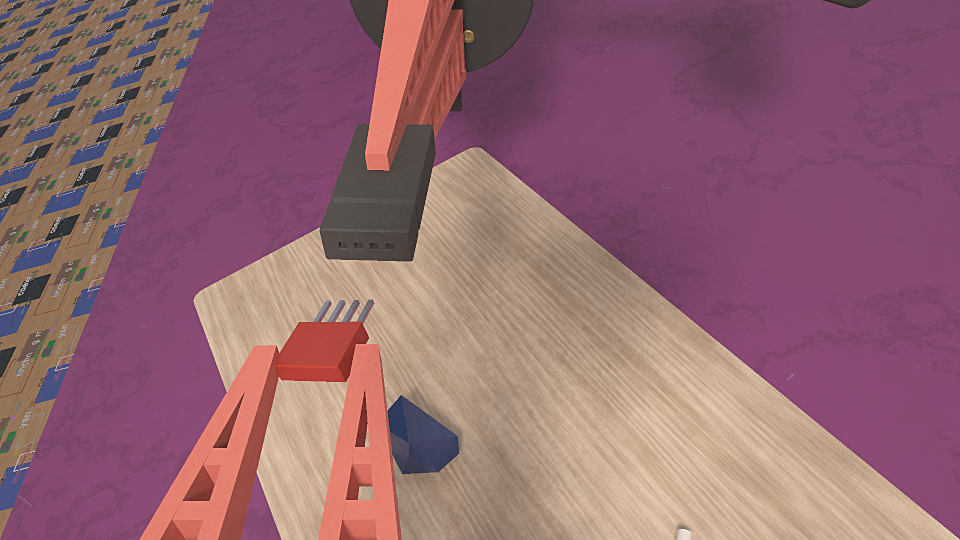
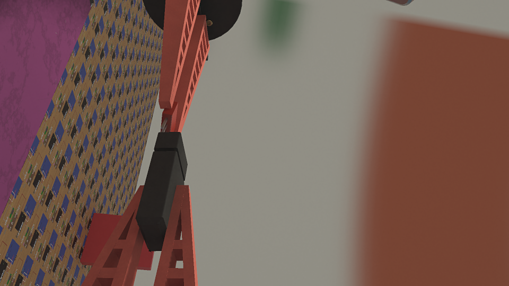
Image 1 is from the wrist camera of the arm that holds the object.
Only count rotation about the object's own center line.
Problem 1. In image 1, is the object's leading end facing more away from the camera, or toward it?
Away
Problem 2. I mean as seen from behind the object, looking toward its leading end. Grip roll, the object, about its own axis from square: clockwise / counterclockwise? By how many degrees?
Counterclockwise, 13°
